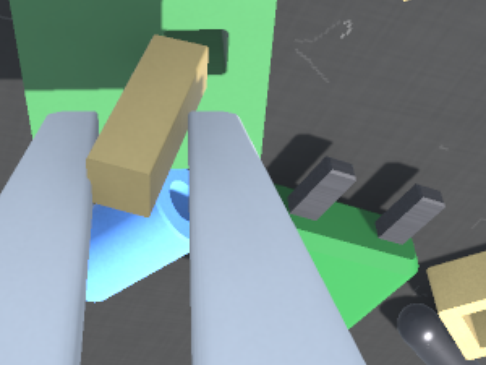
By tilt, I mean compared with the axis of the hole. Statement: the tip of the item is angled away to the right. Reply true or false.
true
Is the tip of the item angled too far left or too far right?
Too far right
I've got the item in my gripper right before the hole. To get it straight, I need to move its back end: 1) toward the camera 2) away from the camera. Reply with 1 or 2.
2
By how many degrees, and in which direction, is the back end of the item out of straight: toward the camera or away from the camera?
5°, toward the camera
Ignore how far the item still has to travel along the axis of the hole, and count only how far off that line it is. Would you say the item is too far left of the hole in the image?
Yes
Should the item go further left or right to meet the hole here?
right
